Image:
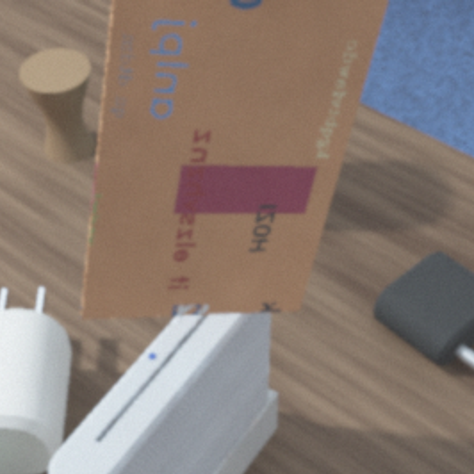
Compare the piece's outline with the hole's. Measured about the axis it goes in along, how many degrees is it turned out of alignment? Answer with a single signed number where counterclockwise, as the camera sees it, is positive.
-40.0 degrees
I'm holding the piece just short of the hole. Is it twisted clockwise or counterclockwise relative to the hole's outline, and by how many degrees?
Clockwise, 40.0 degrees.
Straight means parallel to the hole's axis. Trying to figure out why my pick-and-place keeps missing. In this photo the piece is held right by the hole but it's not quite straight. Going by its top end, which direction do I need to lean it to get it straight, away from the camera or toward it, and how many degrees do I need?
Toward the camera, 13.9°
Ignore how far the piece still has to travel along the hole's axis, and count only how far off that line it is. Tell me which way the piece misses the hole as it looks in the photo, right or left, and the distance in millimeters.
Right, 8 millimeters
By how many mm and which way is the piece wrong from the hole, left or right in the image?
8 mm right
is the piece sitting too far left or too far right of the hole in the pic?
too far right
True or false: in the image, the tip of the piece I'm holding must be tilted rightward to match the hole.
True
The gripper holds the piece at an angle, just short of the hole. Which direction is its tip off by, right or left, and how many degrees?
Left, 13.0 degrees
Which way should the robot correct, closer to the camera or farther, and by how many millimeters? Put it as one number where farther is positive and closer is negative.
-2 mm
